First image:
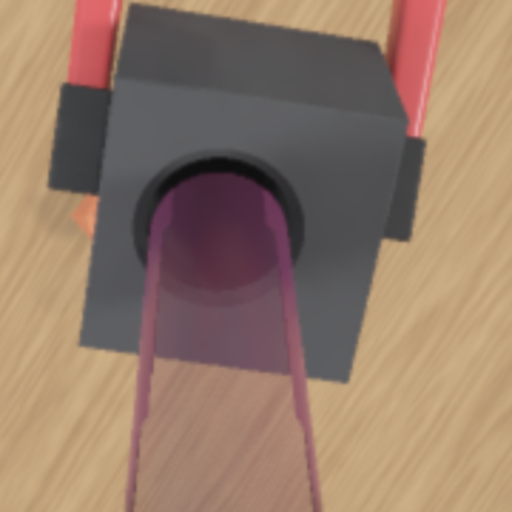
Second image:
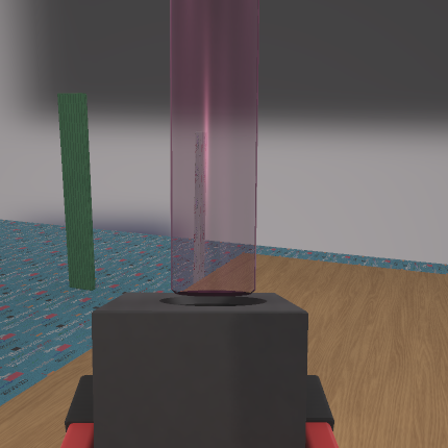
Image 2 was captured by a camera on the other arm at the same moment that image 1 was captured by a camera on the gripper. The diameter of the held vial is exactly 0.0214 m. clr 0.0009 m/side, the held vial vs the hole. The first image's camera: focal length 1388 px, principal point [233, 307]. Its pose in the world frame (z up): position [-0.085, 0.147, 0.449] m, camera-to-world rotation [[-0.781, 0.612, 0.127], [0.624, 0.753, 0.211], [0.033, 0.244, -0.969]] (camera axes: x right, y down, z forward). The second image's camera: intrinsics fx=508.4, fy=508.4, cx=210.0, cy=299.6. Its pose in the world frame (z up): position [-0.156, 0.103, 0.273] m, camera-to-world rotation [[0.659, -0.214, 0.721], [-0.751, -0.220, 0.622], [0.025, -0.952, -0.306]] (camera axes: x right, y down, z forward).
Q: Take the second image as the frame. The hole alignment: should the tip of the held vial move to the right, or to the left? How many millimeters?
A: 0.0 mm
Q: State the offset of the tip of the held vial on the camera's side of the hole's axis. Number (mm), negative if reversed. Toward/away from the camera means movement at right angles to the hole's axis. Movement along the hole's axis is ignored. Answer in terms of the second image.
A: 0.0
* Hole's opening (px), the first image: [218, 230]
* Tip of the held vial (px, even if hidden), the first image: [218, 235]
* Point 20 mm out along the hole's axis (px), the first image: [219, 284]
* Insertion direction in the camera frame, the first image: [-0.02, -0.44, 0.90]
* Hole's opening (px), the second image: [213, 300]
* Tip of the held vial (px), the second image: [213, 293]
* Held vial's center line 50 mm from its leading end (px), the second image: [214, 88]
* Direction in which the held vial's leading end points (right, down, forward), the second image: [0.00, 1.00, 0.10]
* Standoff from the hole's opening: 1.9 mm
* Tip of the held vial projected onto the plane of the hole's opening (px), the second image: [213, 300]
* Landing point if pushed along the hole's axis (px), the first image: [218, 230]
